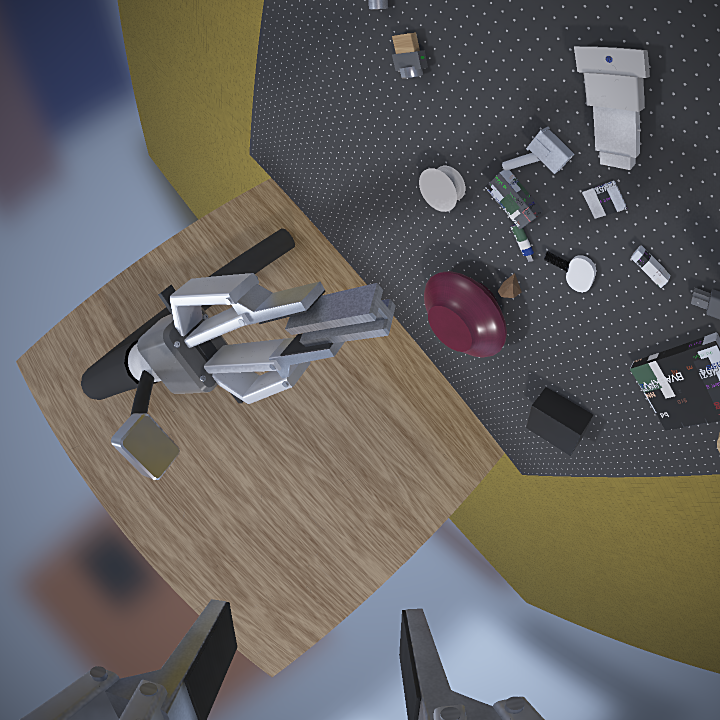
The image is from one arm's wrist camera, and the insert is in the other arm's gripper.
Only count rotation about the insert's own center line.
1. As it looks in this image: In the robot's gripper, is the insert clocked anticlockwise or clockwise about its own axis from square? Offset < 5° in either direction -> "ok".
anticlockwise

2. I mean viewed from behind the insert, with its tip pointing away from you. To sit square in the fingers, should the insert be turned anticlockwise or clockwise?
anticlockwise
